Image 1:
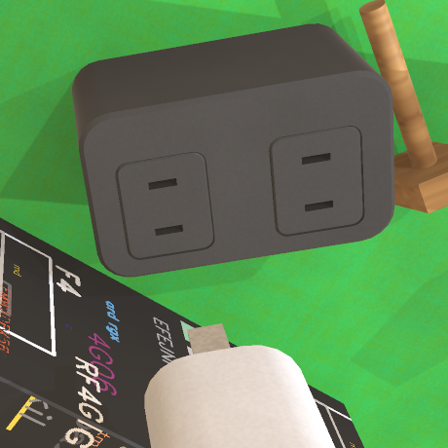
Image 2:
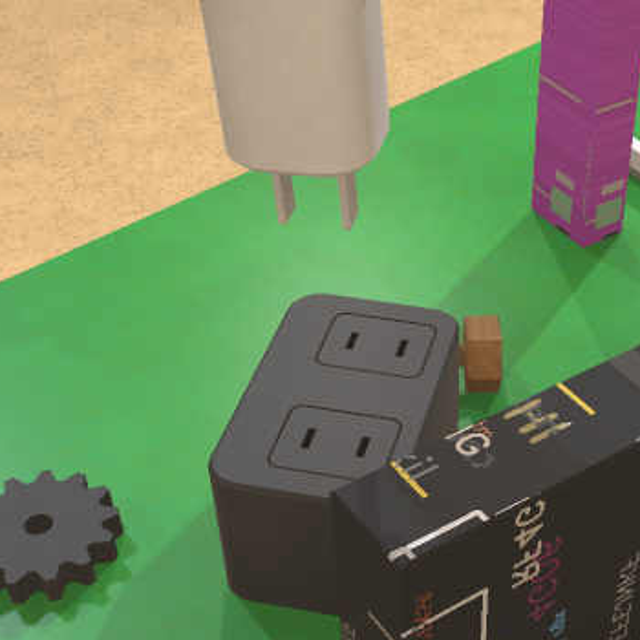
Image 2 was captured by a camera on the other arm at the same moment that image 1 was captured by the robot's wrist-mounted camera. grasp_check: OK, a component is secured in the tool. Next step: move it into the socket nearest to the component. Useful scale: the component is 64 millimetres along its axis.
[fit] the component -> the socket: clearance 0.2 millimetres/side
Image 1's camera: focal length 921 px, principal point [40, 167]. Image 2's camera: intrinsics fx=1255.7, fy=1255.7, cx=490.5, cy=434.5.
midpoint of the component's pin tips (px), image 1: [209, 358]
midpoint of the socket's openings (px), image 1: [165, 207]
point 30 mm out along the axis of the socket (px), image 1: [185, 273]
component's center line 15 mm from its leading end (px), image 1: [224, 409]
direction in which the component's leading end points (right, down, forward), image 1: [0.00, -0.38, 0.92]
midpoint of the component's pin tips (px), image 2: [319, 219]
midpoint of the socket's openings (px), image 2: [335, 442]
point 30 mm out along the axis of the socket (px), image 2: [328, 337]
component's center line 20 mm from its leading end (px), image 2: [307, 125]
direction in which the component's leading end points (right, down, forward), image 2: [0.01, 0.74, 0.67]
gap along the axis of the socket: 59.1 mm
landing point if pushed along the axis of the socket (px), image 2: [335, 442]
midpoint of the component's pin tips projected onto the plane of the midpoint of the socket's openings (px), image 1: [165, 207]

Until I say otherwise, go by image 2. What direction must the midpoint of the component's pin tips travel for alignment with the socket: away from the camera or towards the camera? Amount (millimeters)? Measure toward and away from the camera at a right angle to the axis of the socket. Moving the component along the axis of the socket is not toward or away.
0.0 mm

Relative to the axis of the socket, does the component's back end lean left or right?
left

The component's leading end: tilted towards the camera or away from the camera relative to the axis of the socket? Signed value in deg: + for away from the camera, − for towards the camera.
-1

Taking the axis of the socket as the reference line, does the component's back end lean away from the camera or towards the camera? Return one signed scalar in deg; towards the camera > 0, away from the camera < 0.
-1

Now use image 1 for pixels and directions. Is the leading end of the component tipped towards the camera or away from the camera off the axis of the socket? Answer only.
away

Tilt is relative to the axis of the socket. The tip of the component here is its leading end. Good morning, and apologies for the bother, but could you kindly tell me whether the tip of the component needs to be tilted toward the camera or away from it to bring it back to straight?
Toward
